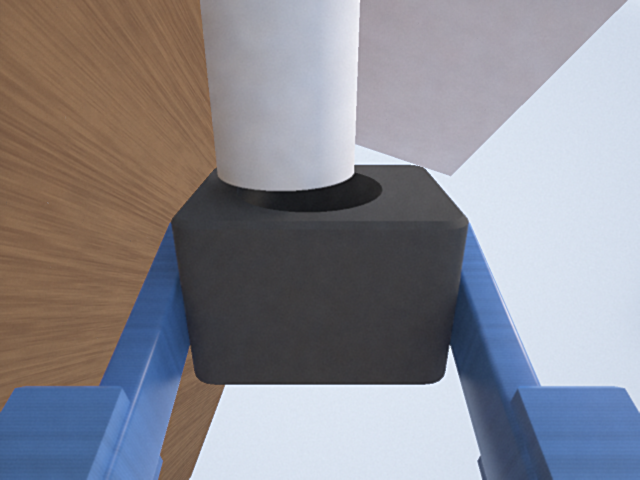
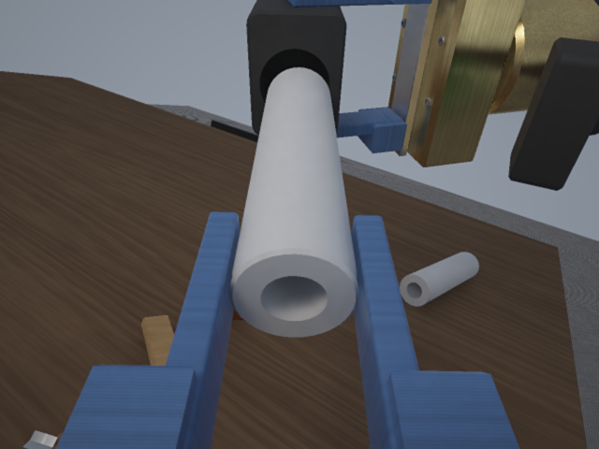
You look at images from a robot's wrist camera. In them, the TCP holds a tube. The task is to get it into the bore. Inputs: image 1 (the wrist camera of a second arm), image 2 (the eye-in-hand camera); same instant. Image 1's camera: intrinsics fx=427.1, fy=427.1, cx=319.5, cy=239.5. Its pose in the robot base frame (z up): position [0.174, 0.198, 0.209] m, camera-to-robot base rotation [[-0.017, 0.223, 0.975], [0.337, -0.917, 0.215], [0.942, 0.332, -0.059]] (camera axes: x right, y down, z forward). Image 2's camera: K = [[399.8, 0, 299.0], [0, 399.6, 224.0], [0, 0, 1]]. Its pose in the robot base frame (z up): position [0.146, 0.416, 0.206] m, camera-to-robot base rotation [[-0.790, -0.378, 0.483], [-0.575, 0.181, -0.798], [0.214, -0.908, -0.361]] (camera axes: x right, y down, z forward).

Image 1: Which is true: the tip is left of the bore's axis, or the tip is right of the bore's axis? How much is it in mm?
6 mm left
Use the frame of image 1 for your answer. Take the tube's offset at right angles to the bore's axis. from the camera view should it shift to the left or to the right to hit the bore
to the right
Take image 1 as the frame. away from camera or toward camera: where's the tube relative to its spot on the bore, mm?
toward camera, 2 mm
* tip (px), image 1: (286, 169)
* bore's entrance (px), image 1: (309, 186)
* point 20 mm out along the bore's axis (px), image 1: (308, 107)
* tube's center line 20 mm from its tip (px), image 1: (283, 85)
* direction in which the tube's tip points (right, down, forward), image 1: [0.00, 0.91, 0.42]
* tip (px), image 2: (298, 100)
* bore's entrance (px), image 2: (294, 86)
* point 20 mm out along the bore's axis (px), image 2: (294, 99)
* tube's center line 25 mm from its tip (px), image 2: (298, 119)
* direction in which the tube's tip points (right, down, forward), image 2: [0.01, -0.62, 0.79]
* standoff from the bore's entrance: 5 mm
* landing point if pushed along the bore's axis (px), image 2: (298, 96)
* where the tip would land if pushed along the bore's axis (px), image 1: (287, 189)
